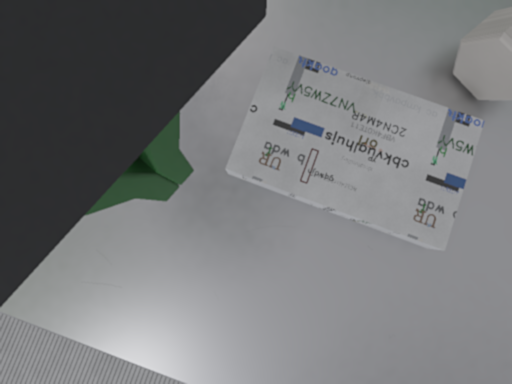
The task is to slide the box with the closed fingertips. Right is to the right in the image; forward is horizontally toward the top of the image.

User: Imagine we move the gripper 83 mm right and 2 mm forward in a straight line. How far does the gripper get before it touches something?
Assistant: All the way
